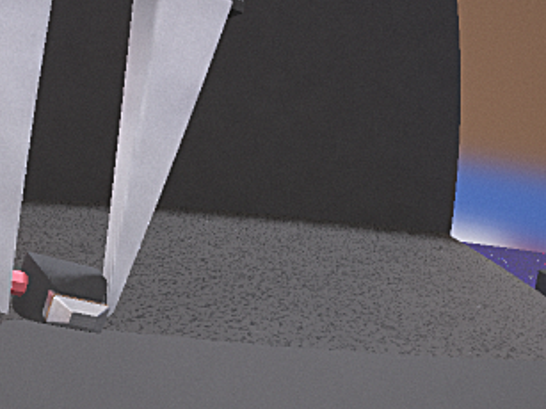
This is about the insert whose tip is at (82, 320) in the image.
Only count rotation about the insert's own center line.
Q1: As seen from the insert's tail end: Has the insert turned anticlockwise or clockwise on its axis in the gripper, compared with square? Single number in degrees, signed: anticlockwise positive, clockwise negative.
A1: 9.9
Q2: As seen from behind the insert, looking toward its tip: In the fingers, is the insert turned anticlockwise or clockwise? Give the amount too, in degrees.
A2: 9.9 deg anticlockwise
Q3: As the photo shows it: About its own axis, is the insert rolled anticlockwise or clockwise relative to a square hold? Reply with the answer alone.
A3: clockwise
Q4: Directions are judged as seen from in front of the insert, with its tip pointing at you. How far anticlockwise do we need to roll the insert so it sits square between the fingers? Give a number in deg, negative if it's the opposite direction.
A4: 9.9
